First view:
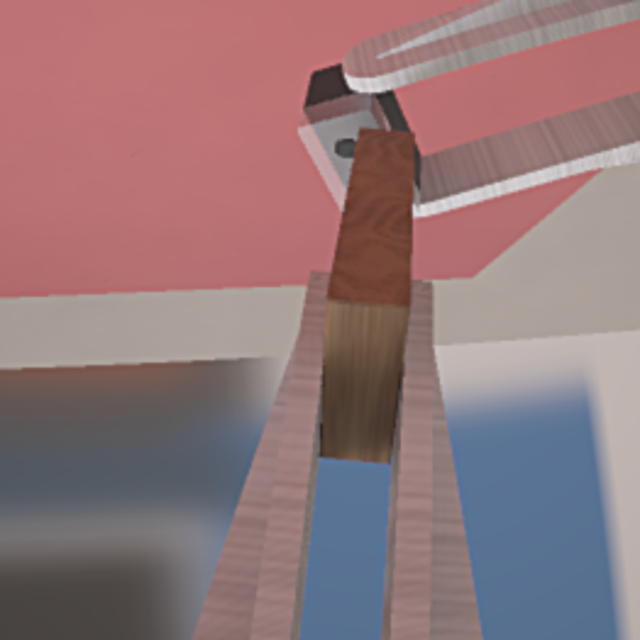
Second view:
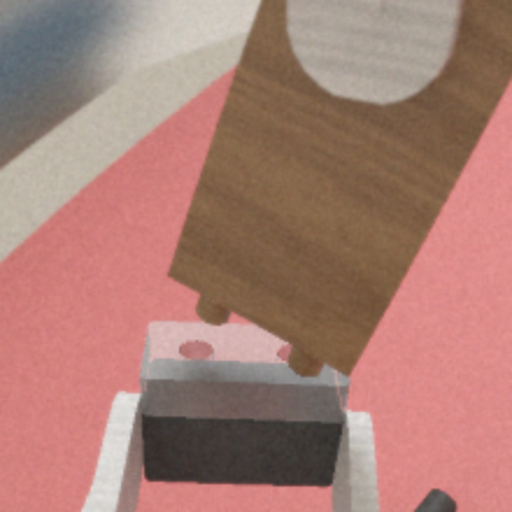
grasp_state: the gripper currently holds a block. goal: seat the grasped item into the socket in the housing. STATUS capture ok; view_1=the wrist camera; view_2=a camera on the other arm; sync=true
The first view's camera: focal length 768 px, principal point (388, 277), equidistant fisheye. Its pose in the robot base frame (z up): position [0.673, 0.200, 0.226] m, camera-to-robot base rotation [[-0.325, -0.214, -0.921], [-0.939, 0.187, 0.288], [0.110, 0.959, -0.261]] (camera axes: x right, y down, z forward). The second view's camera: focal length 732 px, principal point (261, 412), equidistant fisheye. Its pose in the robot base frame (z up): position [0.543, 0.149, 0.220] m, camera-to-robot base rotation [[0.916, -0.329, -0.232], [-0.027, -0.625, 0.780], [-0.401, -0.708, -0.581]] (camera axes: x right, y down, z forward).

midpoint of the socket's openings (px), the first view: (360, 175)
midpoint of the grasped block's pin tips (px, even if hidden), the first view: (382, 182)
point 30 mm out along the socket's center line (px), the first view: (349, 269)
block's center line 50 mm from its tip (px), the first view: (368, 310)
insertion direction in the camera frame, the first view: [0.05, -0.75, 0.66]
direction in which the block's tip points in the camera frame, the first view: [0.04, -0.54, 0.84]
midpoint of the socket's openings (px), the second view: (245, 351)
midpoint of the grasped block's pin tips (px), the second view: (256, 341)
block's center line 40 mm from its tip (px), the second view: (353, 120)
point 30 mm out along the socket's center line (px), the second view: (256, 188)
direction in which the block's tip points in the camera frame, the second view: [-0.32, 0.67, 0.66]
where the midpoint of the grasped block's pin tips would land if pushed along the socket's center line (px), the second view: (254, 372)
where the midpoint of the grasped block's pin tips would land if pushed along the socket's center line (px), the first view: (383, 164)
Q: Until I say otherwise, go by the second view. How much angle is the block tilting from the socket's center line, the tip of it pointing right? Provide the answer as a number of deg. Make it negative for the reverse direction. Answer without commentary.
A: -15
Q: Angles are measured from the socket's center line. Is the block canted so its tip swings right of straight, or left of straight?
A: Left
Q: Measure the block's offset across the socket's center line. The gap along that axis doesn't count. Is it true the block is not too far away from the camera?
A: Yes
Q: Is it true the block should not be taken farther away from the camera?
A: No
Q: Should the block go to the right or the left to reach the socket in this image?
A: The left
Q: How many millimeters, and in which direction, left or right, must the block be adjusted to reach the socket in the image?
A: 1.7 mm, left
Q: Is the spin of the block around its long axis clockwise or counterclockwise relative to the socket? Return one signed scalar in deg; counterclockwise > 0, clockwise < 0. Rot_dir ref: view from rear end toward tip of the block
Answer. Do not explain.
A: -24
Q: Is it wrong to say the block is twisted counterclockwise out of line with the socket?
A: Yes
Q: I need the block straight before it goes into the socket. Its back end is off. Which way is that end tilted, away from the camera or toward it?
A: Toward the camera.
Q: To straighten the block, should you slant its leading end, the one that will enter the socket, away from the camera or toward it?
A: toward
